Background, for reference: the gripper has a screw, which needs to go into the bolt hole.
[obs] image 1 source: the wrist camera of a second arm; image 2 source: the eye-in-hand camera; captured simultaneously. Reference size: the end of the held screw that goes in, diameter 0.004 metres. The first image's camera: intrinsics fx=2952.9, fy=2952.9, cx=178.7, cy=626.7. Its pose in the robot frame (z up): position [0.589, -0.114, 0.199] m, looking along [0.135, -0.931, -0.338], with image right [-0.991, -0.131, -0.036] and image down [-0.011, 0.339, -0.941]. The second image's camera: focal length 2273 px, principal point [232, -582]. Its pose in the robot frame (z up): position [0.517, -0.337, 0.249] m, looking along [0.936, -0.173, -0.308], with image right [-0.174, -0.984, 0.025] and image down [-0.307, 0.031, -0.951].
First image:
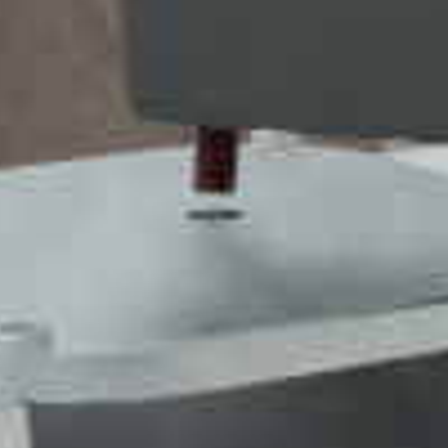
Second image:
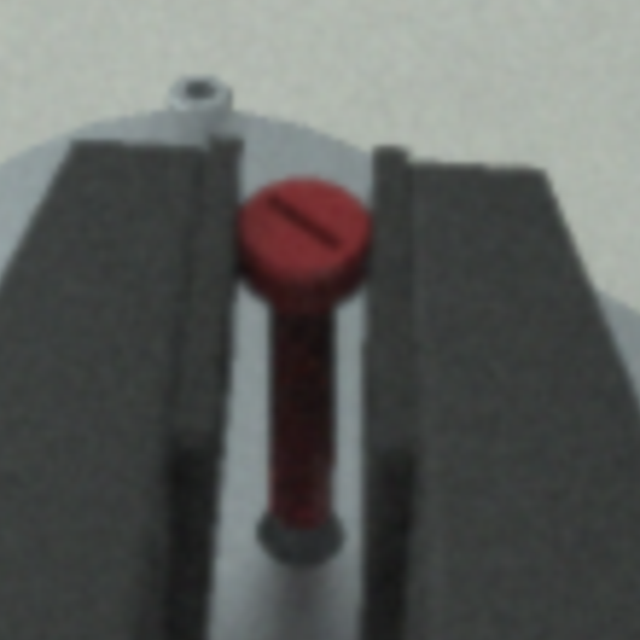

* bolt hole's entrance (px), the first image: [214, 214]
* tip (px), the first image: [213, 190]
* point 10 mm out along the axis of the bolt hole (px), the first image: [210, 97]
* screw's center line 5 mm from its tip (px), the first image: [217, 132]
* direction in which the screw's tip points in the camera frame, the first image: [-0.06, 0.92, 0.40]
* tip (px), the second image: [301, 503]
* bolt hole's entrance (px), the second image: [300, 532]
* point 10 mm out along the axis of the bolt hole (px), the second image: [306, 391]
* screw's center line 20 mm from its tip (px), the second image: [303, 240]
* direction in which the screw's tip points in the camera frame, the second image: [0.01, 0.91, 0.41]
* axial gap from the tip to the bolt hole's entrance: 0.0021 m
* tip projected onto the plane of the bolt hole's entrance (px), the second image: [300, 533]
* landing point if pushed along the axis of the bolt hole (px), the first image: [214, 214]
